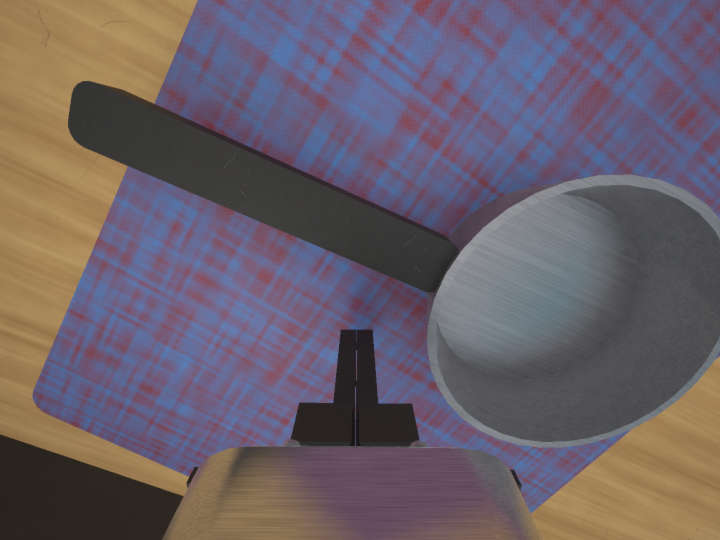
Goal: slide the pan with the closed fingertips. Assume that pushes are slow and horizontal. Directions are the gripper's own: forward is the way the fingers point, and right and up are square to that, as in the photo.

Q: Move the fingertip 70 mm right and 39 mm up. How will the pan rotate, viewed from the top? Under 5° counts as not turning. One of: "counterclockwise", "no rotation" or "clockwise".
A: clockwise

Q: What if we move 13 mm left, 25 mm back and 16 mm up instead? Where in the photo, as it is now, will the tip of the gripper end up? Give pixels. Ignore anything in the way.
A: [325, 345]

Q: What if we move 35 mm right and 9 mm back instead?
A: [429, 357]
